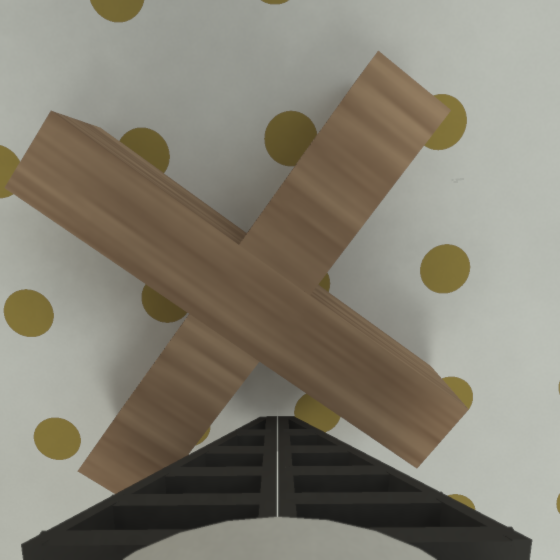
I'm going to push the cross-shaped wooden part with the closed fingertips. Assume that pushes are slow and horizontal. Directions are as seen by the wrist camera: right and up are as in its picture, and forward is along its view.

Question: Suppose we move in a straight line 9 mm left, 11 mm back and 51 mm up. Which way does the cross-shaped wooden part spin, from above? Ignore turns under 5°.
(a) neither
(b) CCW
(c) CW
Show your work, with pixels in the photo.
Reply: The push goes from (277, 448) to (237, 236).
In the photo, it goes mostly up.
The center of mass is at (252, 291).
The push's line passes through the center of mass.
Pushing up, through the center of mass, slides it with almost no turn.
Answer: a
